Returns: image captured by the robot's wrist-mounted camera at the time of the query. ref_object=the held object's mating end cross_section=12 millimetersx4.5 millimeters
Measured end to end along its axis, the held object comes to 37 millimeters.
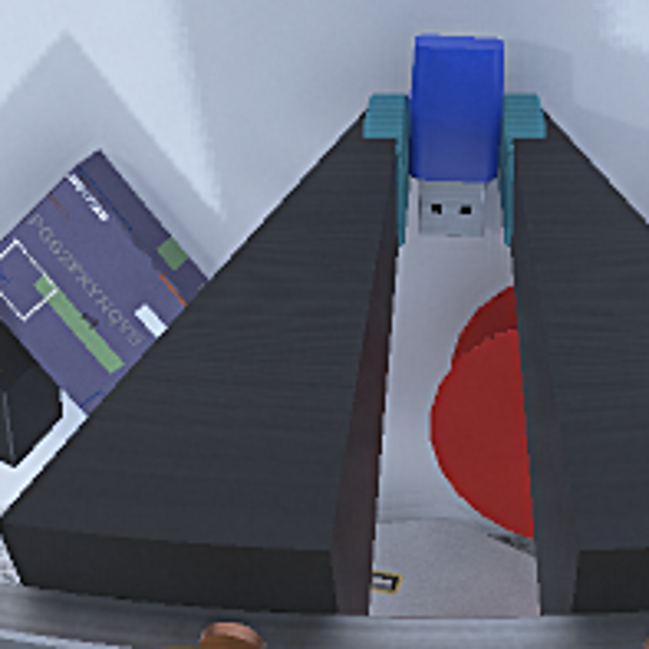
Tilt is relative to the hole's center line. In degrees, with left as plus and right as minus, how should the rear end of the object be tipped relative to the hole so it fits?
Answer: +3°
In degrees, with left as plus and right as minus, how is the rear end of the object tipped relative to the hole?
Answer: -3°
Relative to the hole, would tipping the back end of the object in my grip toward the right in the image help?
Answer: No
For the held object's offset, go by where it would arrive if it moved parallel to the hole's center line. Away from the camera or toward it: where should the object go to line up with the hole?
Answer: Toward it
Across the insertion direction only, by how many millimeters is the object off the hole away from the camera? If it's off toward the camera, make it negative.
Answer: +10 mm
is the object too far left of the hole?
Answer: no
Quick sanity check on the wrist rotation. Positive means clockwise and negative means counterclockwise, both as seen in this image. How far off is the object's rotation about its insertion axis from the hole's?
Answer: -13°
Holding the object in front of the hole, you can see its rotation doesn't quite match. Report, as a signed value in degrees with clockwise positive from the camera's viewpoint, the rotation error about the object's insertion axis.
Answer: -13 degrees
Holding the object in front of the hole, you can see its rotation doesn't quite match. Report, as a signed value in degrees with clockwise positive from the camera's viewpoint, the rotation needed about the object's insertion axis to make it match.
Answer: +13 degrees
